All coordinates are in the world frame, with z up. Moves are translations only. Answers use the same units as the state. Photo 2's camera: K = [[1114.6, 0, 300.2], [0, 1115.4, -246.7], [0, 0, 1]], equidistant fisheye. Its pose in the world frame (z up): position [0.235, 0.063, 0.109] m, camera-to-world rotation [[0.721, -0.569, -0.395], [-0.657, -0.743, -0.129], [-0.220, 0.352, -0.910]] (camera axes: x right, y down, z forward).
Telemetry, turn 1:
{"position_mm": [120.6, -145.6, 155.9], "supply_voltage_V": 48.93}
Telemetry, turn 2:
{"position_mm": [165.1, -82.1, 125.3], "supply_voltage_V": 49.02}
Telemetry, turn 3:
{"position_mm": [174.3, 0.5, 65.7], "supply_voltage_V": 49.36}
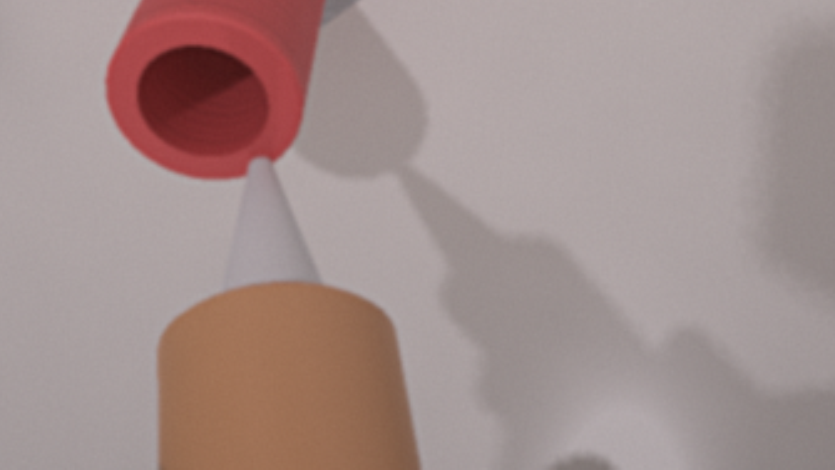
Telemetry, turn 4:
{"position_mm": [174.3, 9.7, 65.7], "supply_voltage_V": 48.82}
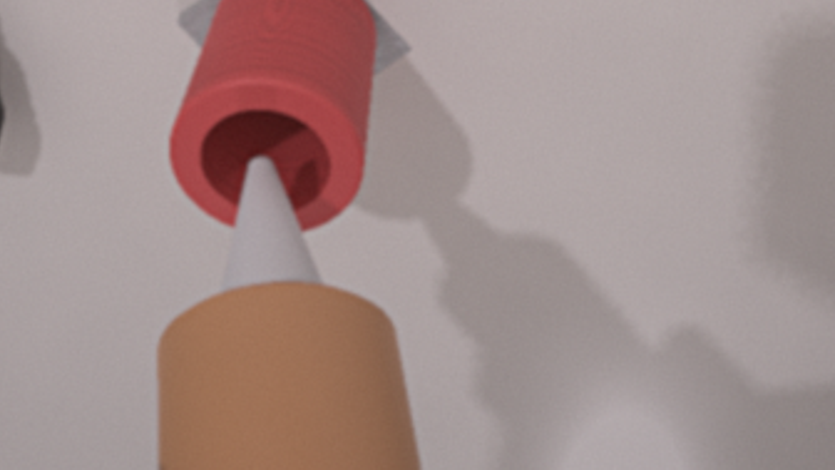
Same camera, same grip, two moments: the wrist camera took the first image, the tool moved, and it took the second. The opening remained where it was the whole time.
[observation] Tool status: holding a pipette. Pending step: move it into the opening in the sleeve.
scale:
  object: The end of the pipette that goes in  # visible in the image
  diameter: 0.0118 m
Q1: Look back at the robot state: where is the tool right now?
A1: [174.3, 9.7, 65.7]
